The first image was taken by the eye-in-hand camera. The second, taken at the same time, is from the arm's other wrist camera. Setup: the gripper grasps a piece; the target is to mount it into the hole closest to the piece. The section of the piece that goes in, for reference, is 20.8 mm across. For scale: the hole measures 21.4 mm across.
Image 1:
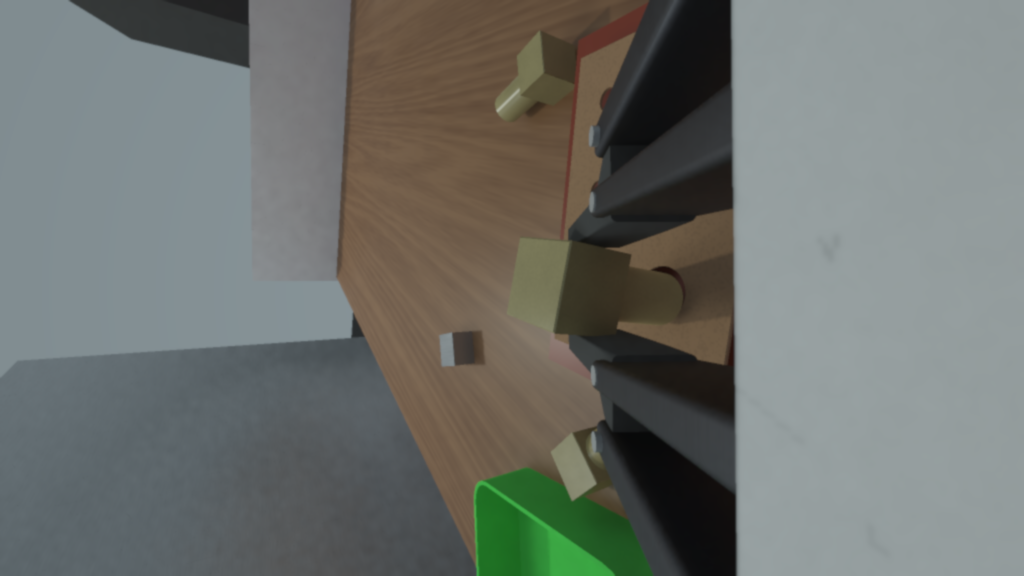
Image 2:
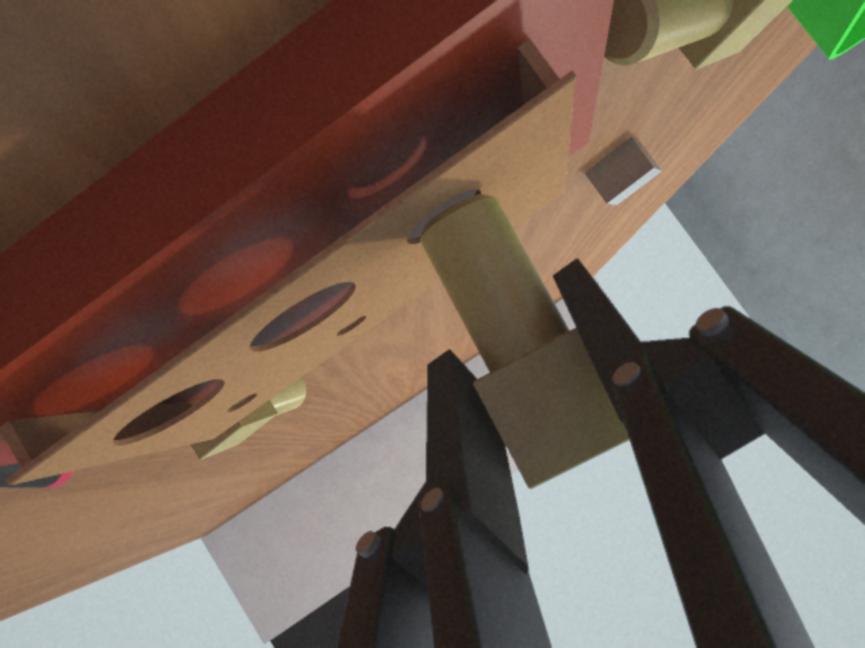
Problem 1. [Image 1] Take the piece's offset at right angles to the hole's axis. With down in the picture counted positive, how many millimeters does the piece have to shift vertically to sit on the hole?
-3.0 mm

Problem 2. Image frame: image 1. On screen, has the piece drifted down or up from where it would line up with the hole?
Down

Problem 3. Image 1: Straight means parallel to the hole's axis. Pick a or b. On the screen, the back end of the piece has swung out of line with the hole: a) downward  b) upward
b

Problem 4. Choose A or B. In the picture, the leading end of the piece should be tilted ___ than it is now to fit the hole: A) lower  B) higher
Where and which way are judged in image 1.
B

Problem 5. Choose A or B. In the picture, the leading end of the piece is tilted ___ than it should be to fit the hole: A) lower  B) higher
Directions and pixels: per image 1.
A

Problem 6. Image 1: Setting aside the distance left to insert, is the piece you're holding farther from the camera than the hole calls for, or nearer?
Nearer

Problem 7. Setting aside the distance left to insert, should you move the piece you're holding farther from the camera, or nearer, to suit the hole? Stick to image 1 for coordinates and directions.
Farther

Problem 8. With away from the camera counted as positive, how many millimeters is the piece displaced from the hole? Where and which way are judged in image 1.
-1.1 mm
